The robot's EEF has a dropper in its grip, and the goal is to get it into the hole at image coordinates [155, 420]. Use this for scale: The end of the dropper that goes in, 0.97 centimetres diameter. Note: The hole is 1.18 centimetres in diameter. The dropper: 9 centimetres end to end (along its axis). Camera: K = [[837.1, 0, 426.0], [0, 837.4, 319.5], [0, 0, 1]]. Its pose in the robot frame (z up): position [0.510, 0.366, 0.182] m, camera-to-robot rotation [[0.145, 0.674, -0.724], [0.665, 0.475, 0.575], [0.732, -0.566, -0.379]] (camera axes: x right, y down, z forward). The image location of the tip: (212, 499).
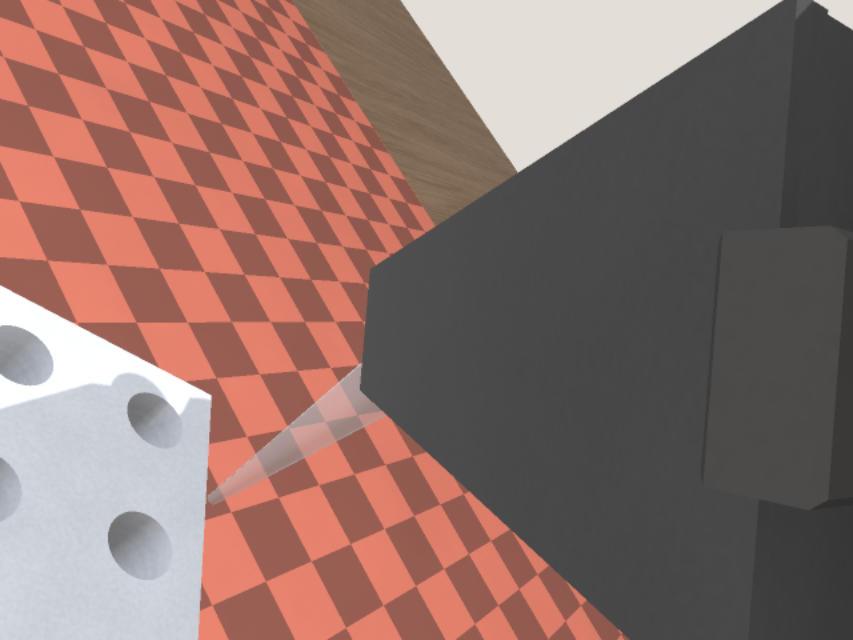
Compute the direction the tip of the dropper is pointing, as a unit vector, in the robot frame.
[-0.06, -0.01, -1.00]

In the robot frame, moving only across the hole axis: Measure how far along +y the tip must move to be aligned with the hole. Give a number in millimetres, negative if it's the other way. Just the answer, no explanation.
-11.9

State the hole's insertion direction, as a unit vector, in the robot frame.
[0.00, 0.00, -1.00]

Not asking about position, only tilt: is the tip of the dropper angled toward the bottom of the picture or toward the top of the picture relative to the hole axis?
up

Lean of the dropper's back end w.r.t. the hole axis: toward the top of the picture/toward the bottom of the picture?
down

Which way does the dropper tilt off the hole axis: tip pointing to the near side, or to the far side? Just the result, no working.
far side

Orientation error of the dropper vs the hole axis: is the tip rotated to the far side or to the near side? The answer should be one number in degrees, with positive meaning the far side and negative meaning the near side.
2

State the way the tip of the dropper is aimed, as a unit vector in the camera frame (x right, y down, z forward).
[-0.75, 0.52, 0.41]

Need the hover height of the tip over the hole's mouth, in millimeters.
1.6

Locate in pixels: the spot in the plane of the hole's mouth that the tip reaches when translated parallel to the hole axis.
(206, 503)

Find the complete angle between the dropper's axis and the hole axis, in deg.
3
